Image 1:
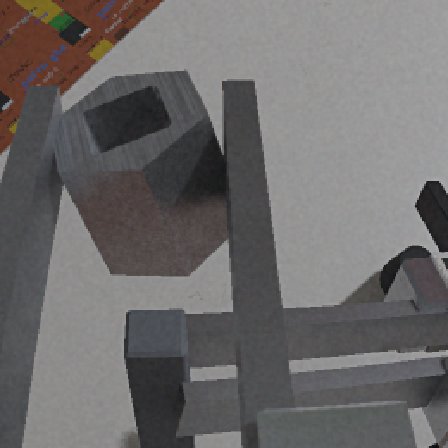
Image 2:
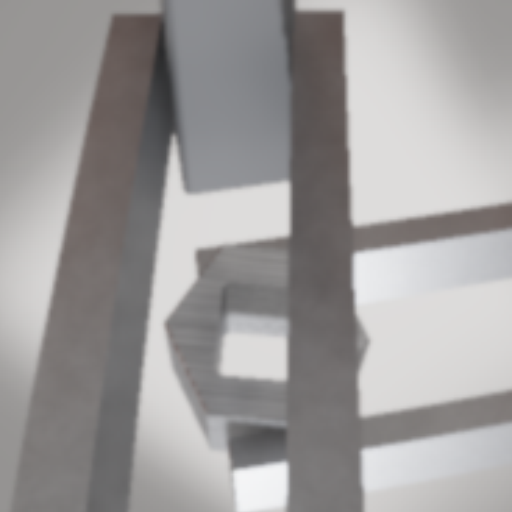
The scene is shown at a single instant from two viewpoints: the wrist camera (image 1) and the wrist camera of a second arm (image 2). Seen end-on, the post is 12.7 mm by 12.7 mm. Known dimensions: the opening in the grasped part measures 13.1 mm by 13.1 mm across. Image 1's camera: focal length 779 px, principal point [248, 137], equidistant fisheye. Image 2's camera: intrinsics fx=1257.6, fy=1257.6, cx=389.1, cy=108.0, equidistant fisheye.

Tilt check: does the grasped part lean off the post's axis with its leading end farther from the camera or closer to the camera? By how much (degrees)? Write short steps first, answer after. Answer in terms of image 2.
Leading end at [267, 331]
20 mm back along its center line: [264, 370]
If it were straight, that would be at [269, 401]
The difference has a component of 28.8 px farther from the camera
At about 5.88 px/mm, that's 28.8 / 5.88 = 4.9 mm
Its rear end leans asin(4.9 / 20) = 14° that way, so its leading end points closer to the camera
=> 14° closer
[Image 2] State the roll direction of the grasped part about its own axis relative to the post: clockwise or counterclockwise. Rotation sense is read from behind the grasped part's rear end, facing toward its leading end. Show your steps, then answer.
Across its leading end, its midline runs from [169, 322] to [364, 339]
Matched to the post, that would run from [170, 345] to [362, 316]
So it's rolled about 14° counterclockwise
=> Counterclockwise
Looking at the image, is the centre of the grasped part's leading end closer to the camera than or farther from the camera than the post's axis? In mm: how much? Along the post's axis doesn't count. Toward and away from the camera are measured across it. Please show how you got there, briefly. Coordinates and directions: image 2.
Image 2: leading end at [267, 331], post at [232, 150]
Image 1: leading end at [169, 224], post at [154, 330]
Let g be the gap along the axis, d the offset away from image 2's camera, and s the offset to the right in image 2
s ≈ 3.2 mm
In image 2 it looks 24.5 mm out along the axis: 0.63 g - 0.77 d + 0.01 s = 24.5
In image 1 it looks 4.6 mm across the axis (right is positive): -1.0 d + 0.01 s = 4.6
Solving: g = 33.3 mm, d = -4.6 mm
=> 4.6 mm closer
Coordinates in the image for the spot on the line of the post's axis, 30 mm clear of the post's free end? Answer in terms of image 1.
[143, 226]
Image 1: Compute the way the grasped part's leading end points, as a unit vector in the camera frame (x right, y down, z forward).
[0.23, 0.76, 0.60]
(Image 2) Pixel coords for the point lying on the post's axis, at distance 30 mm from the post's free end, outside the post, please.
[240, 292]
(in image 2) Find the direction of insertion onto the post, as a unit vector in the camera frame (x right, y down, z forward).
[0.06, -0.66, -0.75]
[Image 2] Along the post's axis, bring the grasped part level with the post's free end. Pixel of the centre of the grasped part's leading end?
[261, 180]
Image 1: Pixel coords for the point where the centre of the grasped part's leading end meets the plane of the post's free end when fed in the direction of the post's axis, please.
[178, 339]
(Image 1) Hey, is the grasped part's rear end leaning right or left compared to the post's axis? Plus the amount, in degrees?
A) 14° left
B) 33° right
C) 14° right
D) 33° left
A
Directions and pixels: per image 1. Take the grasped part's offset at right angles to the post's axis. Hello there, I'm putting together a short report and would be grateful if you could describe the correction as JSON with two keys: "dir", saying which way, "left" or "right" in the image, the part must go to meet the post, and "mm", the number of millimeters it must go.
{"dir": "left", "mm": 4.7}
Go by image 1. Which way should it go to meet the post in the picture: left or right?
Left
